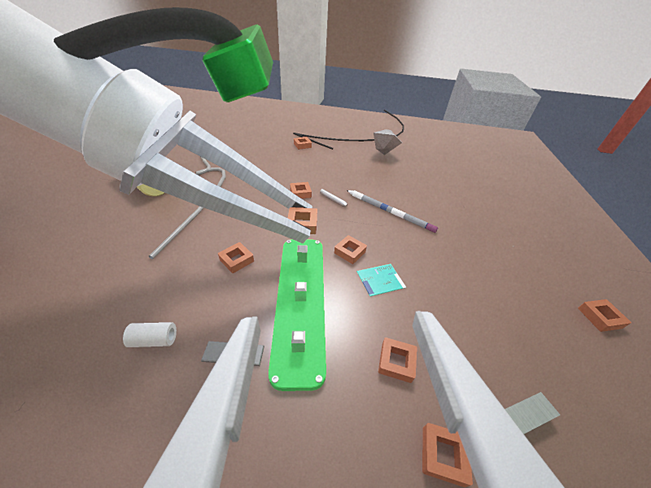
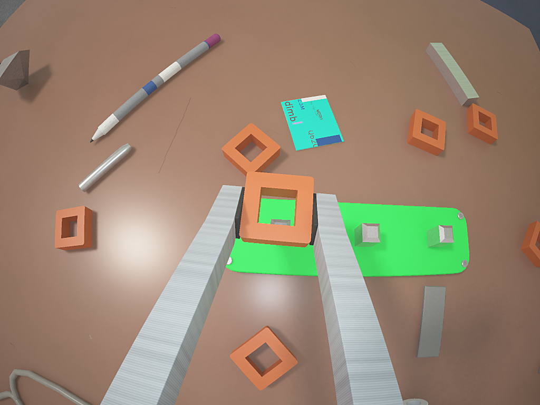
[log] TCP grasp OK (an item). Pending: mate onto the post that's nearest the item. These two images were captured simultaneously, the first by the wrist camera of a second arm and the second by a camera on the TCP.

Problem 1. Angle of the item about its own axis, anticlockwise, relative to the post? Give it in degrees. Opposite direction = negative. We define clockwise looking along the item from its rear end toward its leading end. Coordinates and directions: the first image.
-2
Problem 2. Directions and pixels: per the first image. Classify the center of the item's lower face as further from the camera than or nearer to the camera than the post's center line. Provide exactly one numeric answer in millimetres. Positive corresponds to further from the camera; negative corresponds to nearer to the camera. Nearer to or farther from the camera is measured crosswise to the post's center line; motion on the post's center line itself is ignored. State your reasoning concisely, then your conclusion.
The first image: leading end at (302, 224), post at (302, 247)
The second image: leading end at (277, 213), post at (280, 228)
Let g be the gap along the axis, d the offset away from the first image's camera, and s the offset to the right in the first image
s ≈ 0.2 mm
In the first image it looks 20.3 mm out along the axis: 0.72 g + 0.69 d = 20.3
In the second image it looks -2.2 mm across the axis (right is positive): -0.99 d - 0.14 s = -2.2
Solving: g = 26.1 mm, d = 2.2 mm
Final answer: 2.2
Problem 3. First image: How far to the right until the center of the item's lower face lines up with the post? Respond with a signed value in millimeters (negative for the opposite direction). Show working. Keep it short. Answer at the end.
Leading end at (302, 224), post at (302, 247)
Gap along the axis ≈ 26.0 mm
Pushed straight on, it lands at (302, 245)
Its miss has a component of 0.2 px to the right
Scale that way ≈ 1.04 px/mm
Offset = 0.2 / 1.04 = 0.2 mm
Final answer: -0.2
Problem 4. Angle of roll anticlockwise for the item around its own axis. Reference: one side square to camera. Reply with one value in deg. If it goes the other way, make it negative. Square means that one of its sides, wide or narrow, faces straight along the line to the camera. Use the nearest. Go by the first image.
-4
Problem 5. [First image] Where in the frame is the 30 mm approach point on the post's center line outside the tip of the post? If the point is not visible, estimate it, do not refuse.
(302, 222)
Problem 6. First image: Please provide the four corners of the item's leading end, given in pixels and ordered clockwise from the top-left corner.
(289, 215), (317, 217), (316, 234), (286, 233)
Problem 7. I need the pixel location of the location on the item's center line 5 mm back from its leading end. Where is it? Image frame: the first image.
(302, 220)
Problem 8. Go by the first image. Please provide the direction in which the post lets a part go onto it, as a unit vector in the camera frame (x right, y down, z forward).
[-0.06, 0.73, 0.69]
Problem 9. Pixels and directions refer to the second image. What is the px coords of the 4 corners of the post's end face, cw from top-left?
(274, 222), (286, 222), (286, 234), (274, 233)
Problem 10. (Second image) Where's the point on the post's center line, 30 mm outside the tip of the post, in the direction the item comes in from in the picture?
(283, 211)
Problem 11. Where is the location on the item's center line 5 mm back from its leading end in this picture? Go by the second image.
(277, 209)
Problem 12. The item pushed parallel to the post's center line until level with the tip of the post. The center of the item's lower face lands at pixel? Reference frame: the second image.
(275, 227)
